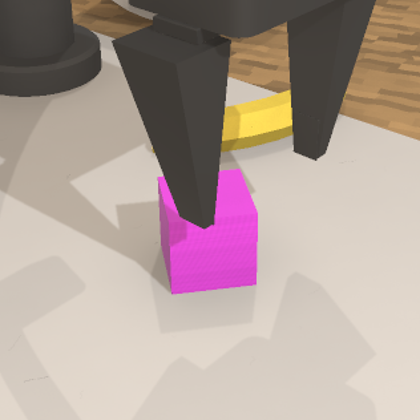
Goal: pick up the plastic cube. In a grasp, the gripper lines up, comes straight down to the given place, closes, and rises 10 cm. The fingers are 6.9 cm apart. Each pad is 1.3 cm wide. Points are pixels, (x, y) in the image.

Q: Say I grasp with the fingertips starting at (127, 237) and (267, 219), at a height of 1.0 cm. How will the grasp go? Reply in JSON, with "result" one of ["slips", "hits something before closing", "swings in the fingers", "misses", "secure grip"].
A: {"result": "secure grip"}
